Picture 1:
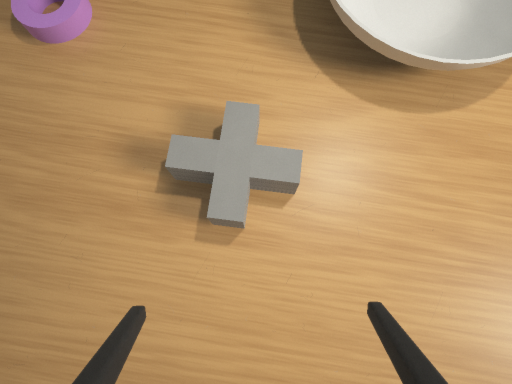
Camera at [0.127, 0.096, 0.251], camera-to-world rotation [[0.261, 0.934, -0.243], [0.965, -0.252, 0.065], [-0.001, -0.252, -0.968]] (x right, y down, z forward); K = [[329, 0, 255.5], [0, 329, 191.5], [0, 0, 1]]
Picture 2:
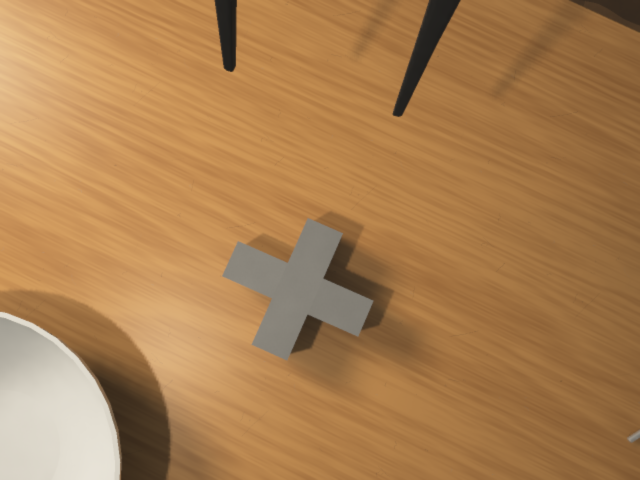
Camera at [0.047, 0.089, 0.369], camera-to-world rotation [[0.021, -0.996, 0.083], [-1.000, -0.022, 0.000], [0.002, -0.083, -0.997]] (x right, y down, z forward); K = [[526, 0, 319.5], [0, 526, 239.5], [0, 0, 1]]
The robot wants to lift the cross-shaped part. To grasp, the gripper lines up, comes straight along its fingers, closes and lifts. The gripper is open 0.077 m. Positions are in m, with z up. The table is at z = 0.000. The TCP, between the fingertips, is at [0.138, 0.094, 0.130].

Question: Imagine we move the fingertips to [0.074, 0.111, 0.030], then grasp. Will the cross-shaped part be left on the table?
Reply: No

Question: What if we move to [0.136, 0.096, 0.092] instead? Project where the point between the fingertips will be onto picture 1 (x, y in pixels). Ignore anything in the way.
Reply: [259, 297]

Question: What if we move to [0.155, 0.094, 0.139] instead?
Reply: [271, 370]

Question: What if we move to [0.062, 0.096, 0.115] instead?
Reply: [217, 132]

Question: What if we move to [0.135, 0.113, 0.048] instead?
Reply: [286, 283]

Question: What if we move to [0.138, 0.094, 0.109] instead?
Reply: [256, 305]

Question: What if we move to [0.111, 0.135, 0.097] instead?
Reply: [326, 221]

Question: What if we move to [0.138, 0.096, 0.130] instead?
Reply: [262, 308]

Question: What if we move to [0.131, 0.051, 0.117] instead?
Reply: [145, 320]
